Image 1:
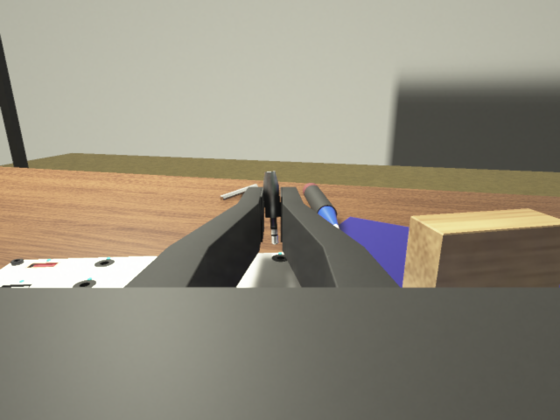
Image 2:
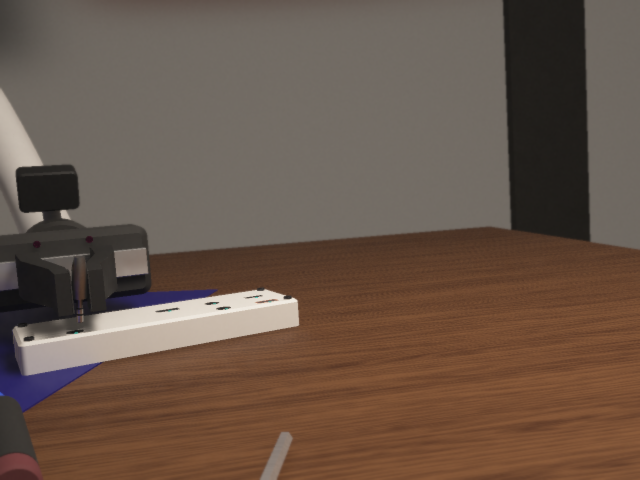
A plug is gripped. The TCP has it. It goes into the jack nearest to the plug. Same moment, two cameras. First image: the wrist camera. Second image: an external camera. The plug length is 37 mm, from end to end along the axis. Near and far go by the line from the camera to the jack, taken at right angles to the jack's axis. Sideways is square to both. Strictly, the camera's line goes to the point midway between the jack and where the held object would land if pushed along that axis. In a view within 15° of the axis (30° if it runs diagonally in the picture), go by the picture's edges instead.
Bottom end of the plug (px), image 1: (275, 243)
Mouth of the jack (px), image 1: (280, 257)
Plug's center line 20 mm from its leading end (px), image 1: (272, 204)
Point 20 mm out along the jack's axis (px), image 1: (280, 220)
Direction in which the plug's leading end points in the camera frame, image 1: [0.07, 0.99, 0.14]
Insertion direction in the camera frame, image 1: [0.00, 0.96, 0.30]
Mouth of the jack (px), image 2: (74, 331)
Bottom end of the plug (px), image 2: (80, 322)
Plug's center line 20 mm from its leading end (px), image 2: (79, 286)
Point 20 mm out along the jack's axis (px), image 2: (71, 295)
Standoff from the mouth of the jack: 5.8 mm
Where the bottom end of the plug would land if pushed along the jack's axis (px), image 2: (81, 332)
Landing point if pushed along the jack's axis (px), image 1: (275, 254)

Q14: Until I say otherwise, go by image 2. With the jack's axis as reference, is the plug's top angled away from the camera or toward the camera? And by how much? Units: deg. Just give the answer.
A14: Toward, 9 degrees

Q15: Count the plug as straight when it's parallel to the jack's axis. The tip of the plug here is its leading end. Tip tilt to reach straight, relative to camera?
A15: 9° toward the camera.

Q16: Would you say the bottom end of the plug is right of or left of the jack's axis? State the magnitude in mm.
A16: Right, 3.1 mm

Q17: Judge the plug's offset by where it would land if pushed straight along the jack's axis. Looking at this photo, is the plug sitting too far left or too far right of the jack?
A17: It's sitting too far right.

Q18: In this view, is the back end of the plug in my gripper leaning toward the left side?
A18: No

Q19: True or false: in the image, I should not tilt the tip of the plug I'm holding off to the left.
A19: True

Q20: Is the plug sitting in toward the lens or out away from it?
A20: in

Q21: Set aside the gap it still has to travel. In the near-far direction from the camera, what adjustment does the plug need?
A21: Move it farther from the camera.

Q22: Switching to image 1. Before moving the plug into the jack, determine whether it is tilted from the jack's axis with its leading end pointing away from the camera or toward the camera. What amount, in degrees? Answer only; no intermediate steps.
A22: Toward, 9 degrees
